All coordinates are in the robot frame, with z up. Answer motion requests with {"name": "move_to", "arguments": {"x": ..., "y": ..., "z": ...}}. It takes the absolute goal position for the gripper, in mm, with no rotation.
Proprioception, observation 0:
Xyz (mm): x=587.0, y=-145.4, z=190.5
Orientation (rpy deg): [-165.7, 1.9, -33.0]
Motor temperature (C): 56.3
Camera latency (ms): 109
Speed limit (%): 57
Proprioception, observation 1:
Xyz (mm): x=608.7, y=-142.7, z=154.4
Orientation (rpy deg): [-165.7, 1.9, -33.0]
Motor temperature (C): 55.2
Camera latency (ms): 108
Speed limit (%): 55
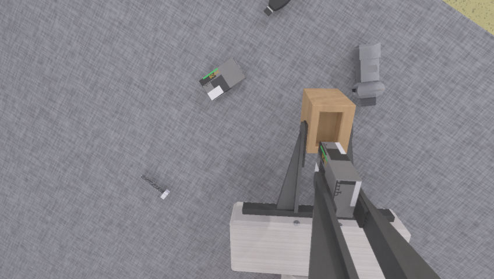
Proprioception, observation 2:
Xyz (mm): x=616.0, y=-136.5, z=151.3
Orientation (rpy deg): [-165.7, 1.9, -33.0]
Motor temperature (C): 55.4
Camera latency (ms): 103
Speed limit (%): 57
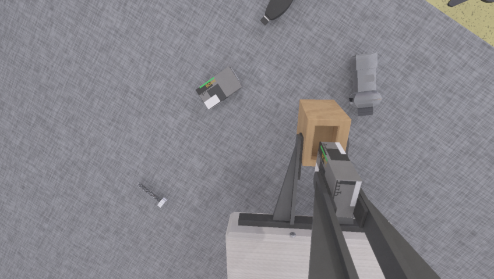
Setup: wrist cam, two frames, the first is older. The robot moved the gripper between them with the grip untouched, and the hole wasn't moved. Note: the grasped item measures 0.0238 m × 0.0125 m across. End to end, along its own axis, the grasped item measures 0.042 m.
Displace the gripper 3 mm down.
{"name": "move_to", "arguments": {"x": 616.0, "y": -136.5, "z": 148.3}}
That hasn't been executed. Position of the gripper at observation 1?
x=608.7, y=-142.7, z=154.4
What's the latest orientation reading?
[-165.7, 1.9, -33.0]
